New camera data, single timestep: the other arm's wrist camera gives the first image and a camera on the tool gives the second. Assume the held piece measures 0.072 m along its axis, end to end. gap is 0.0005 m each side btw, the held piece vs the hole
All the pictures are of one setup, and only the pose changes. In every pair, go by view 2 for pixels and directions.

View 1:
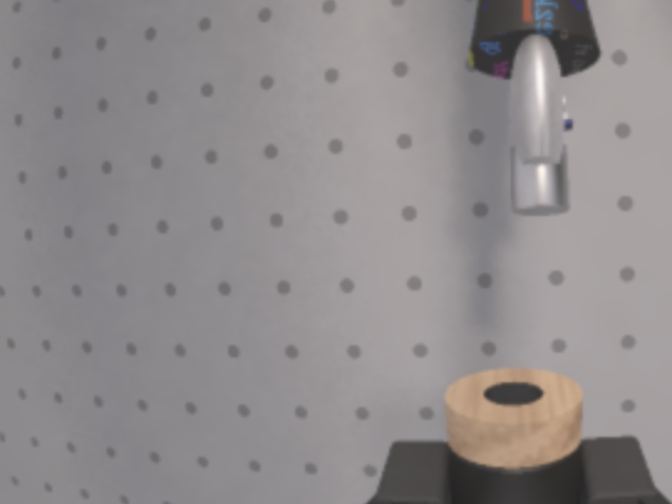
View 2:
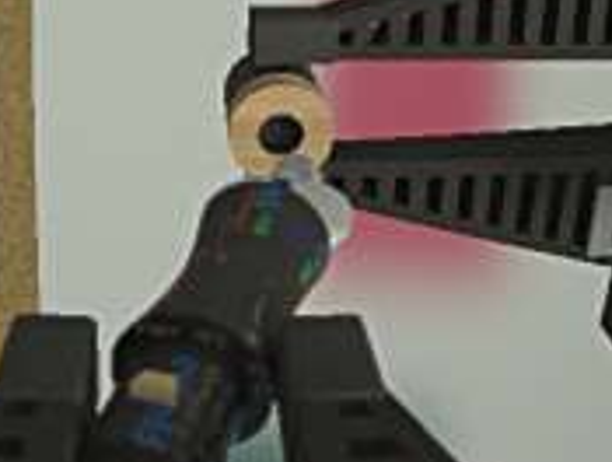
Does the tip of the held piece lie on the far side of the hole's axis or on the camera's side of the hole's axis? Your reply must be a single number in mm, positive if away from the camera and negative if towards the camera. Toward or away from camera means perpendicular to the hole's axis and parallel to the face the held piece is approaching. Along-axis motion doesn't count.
-4.0
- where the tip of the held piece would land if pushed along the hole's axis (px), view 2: (282, 114)

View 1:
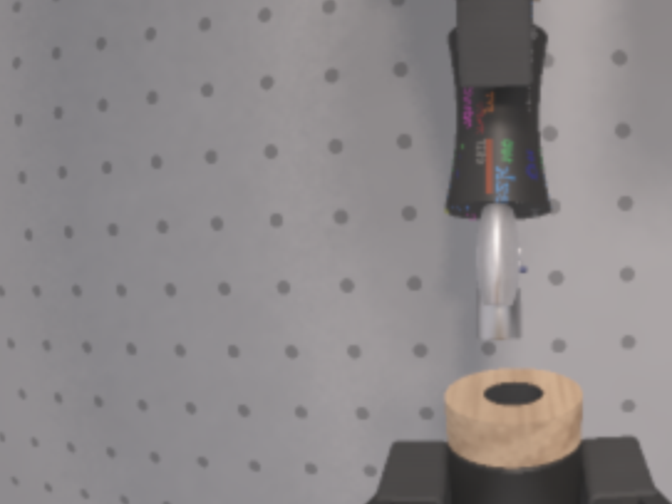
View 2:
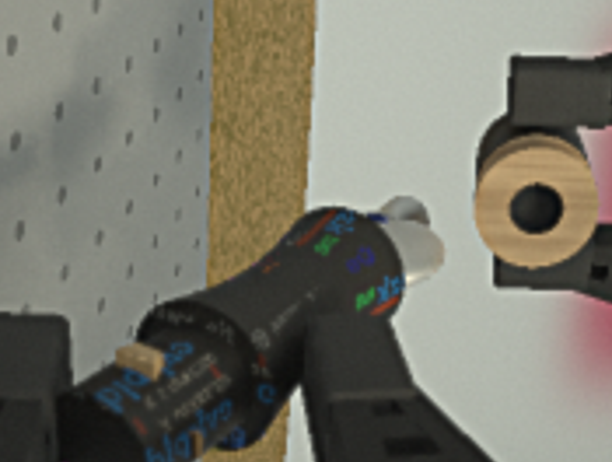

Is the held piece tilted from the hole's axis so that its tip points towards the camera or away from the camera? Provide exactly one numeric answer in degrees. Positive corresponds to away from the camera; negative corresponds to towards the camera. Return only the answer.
1

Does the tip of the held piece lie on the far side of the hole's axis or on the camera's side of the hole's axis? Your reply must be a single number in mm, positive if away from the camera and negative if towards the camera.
1.7
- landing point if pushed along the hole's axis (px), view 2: (408, 214)

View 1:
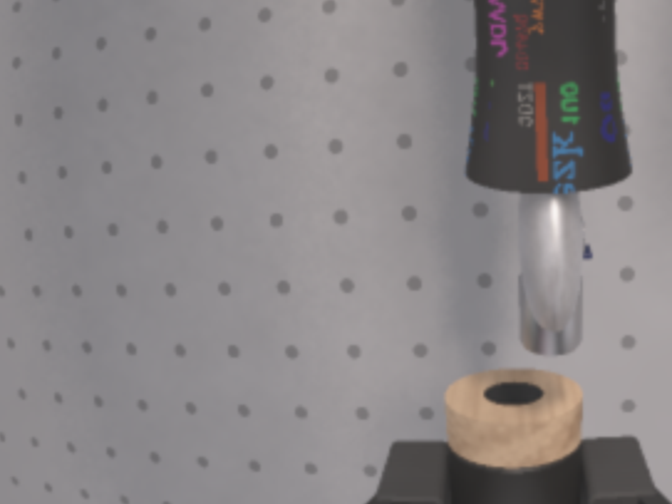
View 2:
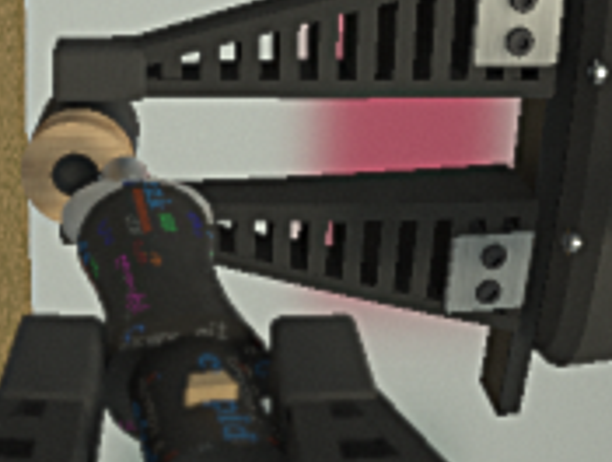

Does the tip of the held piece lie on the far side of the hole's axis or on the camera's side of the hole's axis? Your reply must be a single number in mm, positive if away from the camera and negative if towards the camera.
-6.7
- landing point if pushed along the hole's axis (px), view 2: (128, 150)

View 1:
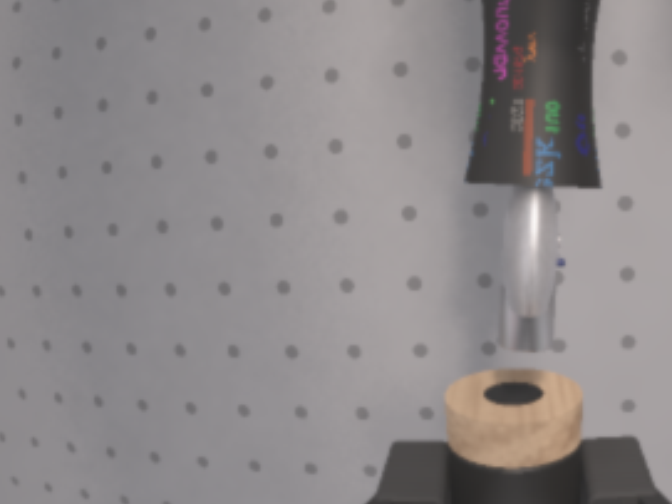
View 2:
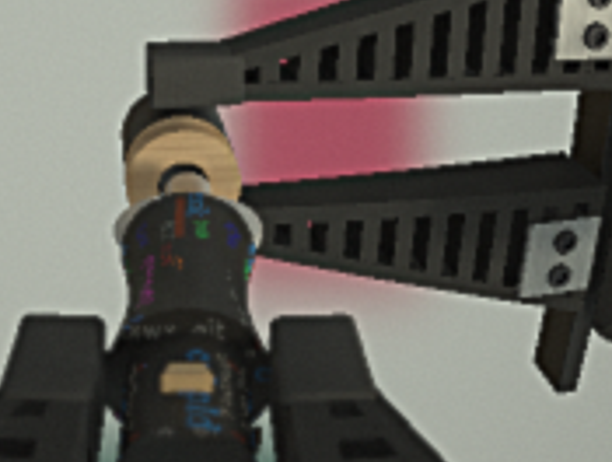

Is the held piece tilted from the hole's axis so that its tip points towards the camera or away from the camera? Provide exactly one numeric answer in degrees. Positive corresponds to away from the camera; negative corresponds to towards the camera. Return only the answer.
5

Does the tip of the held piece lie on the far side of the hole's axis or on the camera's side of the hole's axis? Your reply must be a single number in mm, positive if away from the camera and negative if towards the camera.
-1.7
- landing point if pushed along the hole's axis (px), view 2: (183, 175)

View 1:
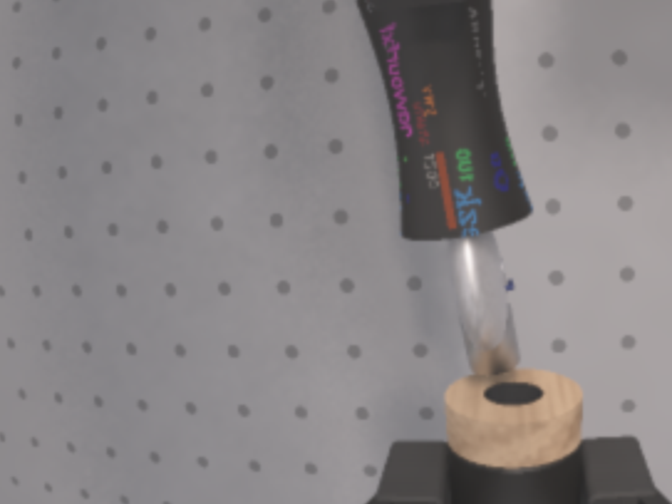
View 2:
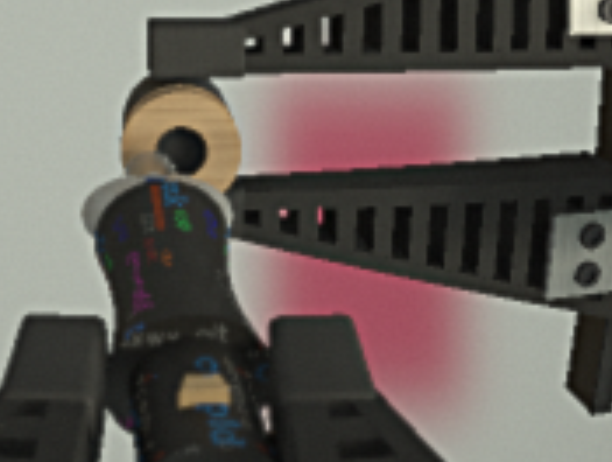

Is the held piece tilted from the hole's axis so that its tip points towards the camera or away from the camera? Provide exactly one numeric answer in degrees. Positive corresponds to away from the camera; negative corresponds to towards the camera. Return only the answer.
-9

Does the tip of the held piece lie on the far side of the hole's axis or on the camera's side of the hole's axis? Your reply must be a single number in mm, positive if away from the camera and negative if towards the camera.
2.1
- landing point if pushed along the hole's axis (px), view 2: (148, 168)

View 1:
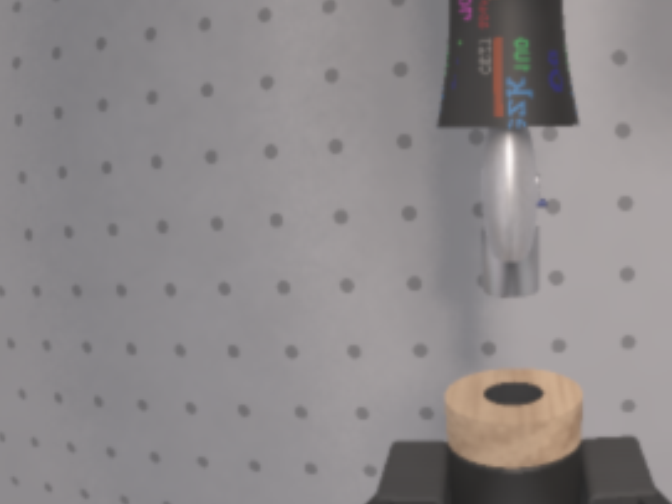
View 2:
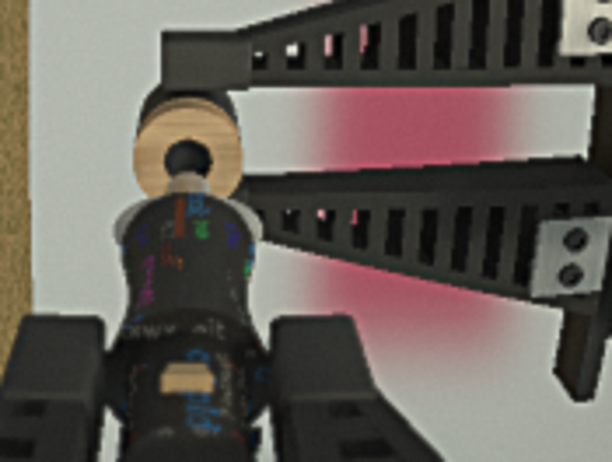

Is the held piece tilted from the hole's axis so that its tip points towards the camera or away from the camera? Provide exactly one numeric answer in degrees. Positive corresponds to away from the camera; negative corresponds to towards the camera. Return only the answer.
0

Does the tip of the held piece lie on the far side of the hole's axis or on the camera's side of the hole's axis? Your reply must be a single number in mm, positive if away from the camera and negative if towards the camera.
0.0
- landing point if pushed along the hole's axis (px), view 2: (188, 161)
